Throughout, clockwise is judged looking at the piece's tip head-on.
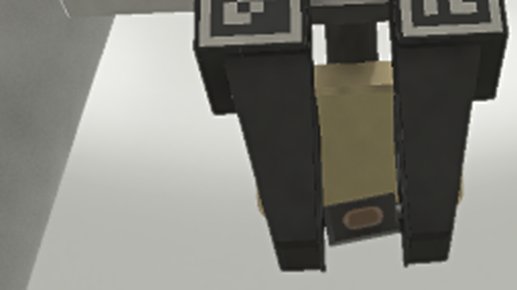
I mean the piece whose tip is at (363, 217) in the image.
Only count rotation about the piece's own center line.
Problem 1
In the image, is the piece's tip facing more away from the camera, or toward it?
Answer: toward
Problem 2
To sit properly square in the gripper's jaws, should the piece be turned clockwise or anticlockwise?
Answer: clockwise
